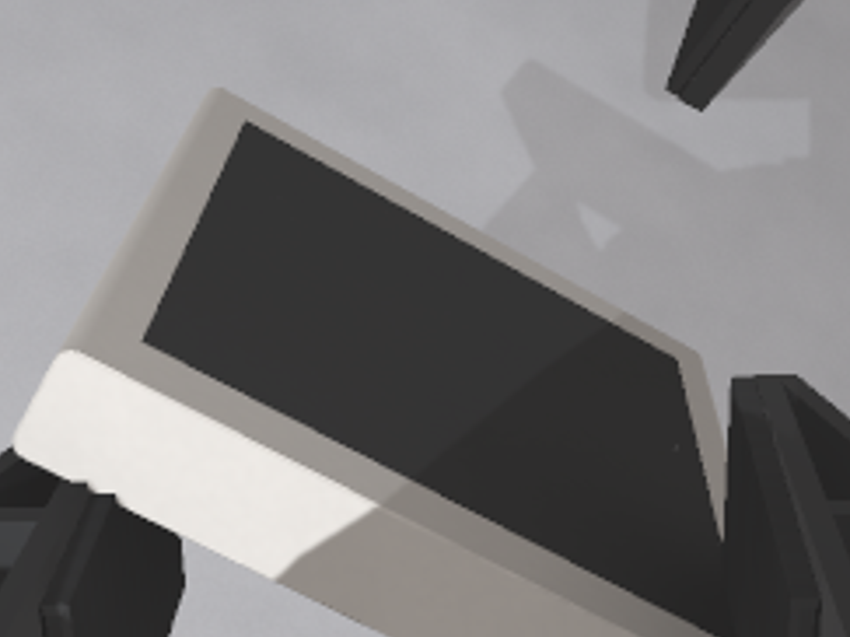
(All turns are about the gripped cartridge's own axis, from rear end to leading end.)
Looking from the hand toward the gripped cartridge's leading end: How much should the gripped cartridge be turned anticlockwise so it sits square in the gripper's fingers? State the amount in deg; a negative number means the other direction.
+31
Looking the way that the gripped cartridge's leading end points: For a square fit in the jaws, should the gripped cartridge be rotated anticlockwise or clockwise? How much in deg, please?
Anticlockwise, 31°
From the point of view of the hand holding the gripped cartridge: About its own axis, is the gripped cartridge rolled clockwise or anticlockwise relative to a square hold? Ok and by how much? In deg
Clockwise, 31°
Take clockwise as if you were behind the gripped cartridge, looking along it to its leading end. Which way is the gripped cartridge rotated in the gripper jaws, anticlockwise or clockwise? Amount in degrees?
Clockwise, 31°
